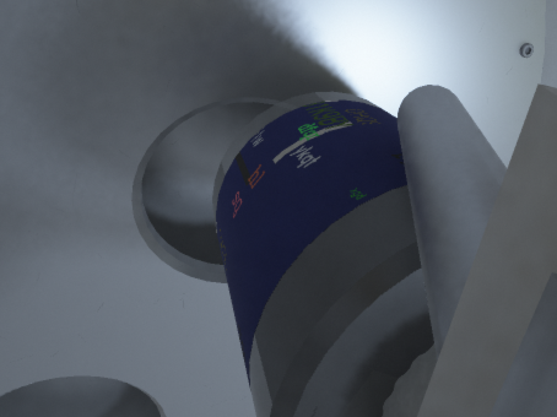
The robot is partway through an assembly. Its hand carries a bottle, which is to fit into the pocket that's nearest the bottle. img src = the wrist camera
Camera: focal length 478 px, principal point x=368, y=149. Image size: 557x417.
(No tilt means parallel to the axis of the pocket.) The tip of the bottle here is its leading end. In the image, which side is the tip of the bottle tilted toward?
Left

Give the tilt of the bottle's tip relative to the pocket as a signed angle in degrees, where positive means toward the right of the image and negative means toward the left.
-3°

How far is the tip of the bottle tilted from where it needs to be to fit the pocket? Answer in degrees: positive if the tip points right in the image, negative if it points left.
-3°

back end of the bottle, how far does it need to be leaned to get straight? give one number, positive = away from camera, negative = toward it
+3°

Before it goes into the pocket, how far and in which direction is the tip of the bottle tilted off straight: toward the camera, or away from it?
3° away from the camera

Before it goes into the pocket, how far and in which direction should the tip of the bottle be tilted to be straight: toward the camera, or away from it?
3° toward the camera

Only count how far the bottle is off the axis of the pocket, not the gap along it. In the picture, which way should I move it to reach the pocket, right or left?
left

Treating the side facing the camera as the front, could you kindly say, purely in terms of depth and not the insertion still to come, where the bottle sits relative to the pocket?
In front of it

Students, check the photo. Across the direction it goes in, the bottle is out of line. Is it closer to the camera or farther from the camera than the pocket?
Closer

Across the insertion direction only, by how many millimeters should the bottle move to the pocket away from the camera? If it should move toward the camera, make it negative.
+3 mm
